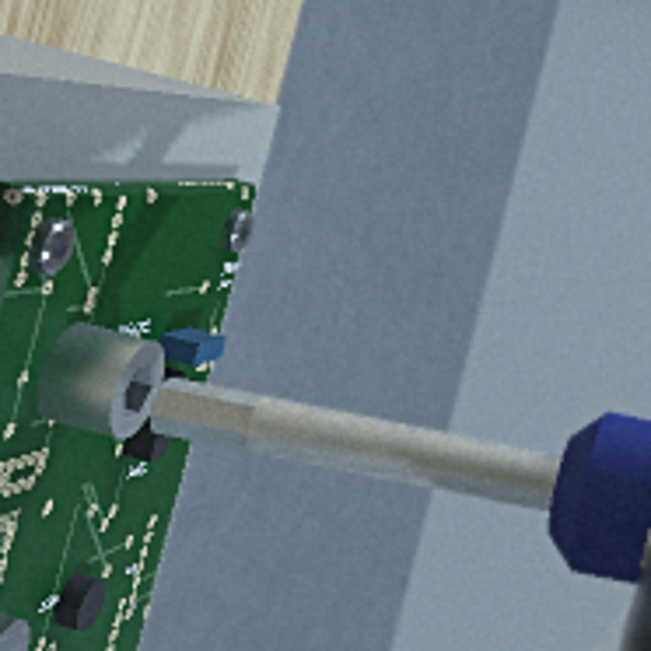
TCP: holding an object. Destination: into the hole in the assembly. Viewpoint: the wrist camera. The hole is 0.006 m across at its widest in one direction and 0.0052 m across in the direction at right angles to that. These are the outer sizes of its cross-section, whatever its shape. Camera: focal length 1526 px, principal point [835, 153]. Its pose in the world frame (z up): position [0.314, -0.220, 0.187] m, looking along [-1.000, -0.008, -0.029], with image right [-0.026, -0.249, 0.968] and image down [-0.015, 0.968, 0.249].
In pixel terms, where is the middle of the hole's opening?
[138, 390]
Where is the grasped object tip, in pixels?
[158, 404]
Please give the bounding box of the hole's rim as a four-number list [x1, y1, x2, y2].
[124, 364, 152, 416]
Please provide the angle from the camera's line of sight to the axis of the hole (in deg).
67.0
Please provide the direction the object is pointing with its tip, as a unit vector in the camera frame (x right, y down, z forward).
[-0.98, -0.20, -0.01]
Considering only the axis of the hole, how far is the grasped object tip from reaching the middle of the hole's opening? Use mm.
4 mm
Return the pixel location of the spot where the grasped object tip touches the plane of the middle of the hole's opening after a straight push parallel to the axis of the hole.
[121, 394]
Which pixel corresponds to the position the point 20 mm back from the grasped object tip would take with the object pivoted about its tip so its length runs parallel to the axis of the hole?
[352, 455]
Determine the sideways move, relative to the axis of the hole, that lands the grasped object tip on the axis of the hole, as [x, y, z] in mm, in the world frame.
[-3.5, 0.1, 0.0]
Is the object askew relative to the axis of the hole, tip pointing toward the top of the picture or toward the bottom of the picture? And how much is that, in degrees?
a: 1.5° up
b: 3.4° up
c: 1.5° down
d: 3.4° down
d
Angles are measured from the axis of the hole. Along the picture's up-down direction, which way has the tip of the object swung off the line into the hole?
Downward
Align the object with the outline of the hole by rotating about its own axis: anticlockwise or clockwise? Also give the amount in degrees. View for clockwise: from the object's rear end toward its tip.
Hard to tell from this view: probably between 36.0° clockwise and 8.0° clockwise. A closer look or another angle would help.
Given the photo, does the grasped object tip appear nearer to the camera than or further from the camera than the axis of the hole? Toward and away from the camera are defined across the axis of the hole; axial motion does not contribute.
nearer
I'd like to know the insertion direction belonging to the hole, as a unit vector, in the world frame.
[0.00, 0.00, -1.00]
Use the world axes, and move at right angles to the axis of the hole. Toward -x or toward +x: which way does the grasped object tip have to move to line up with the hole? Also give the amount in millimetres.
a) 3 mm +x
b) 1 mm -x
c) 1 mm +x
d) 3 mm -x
d
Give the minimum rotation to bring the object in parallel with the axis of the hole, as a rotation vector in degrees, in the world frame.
[-3, 2, 0]
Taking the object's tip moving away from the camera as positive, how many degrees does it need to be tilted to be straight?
1.7°
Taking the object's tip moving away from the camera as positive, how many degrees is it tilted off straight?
-1.7°
